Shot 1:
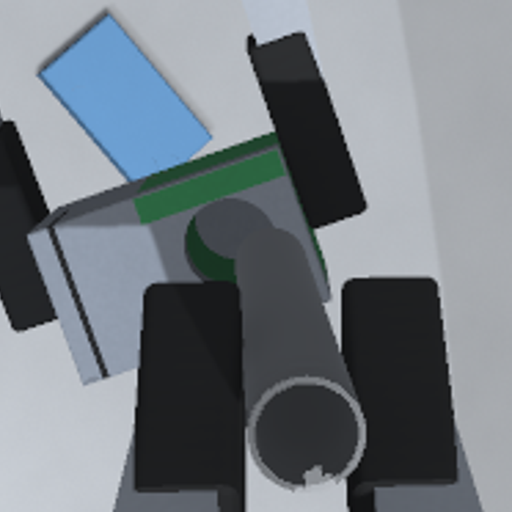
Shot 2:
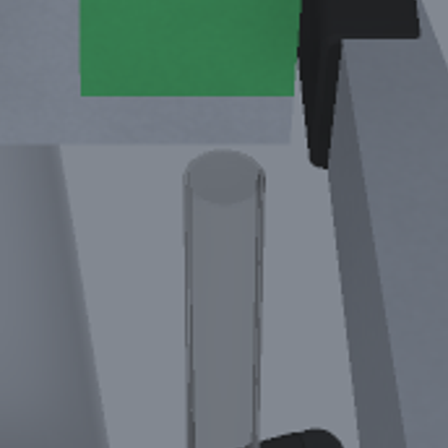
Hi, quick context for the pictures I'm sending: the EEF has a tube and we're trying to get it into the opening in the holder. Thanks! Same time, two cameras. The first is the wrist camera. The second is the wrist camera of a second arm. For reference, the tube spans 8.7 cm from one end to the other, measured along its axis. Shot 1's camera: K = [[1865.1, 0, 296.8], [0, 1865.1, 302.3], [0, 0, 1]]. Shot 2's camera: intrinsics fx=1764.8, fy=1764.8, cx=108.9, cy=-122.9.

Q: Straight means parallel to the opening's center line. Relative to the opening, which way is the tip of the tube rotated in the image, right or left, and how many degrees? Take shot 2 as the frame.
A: Left, 2 degrees
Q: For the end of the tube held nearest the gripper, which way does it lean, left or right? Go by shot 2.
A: right
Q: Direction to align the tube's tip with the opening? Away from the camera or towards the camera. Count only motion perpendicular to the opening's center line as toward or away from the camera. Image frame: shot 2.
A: towards
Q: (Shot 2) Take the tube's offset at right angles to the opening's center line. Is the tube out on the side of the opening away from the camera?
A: Yes
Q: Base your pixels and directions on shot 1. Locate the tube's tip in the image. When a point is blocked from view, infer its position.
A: (271, 263)
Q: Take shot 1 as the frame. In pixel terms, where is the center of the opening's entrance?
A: (230, 245)
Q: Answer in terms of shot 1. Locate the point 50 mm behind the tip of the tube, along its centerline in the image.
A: (287, 339)
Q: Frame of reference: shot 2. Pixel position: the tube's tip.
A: (224, 178)
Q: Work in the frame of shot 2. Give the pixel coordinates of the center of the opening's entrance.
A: (181, 77)
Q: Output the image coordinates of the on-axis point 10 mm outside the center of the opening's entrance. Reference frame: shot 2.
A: (179, 154)
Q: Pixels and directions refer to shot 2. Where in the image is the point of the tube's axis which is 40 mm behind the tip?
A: (222, 429)
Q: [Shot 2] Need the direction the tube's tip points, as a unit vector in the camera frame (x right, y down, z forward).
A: [-0.03, -0.82, -0.57]
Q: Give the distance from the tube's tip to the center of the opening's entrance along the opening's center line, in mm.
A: 15.0 mm
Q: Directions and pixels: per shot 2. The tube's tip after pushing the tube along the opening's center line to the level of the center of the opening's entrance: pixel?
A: (230, 65)
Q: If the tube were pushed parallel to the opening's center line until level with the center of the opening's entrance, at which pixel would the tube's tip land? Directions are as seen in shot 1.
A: (271, 246)
